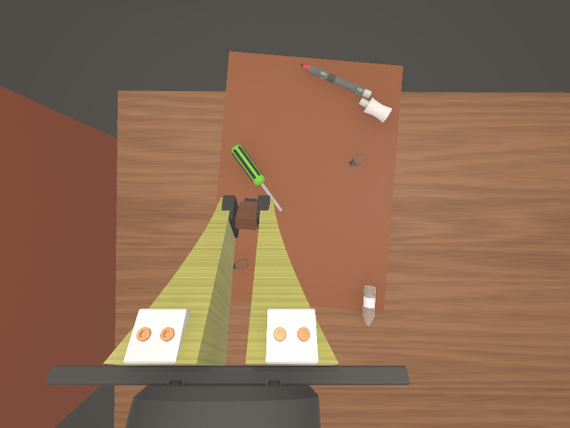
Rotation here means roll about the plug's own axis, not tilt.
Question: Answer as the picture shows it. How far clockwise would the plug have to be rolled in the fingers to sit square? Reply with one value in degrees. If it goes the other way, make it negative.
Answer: -6

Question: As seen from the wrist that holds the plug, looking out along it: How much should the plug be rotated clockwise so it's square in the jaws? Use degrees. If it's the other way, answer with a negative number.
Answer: -6

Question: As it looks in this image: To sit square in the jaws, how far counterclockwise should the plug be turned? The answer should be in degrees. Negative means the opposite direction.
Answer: 6
